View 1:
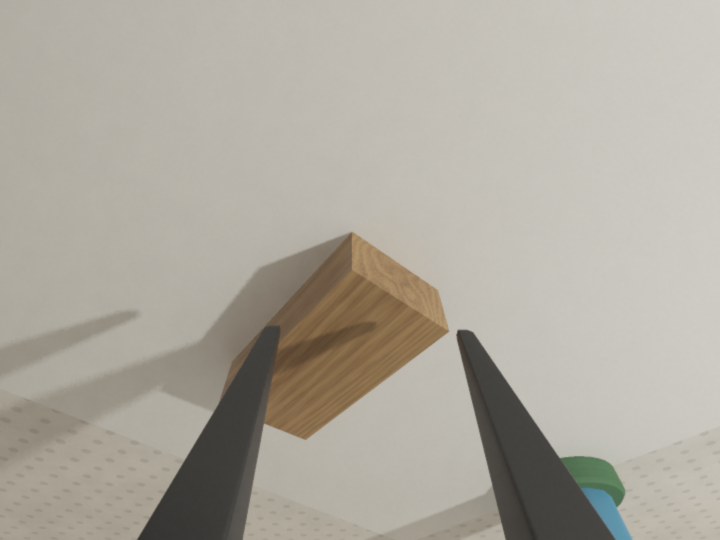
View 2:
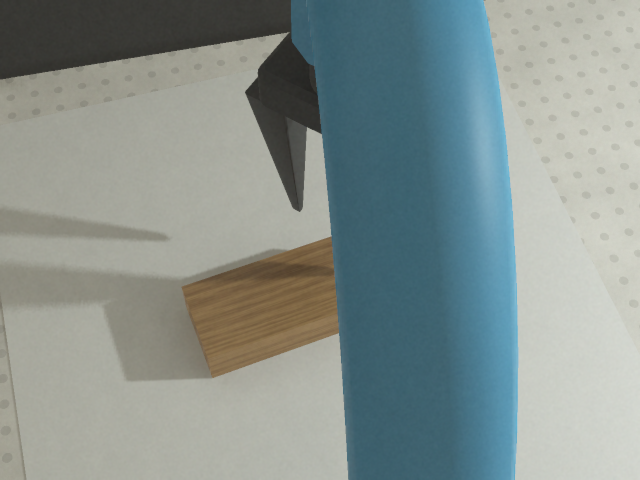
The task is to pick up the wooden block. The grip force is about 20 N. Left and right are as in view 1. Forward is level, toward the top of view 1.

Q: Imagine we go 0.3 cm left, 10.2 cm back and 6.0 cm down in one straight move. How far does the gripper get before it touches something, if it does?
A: About 4.6 cm
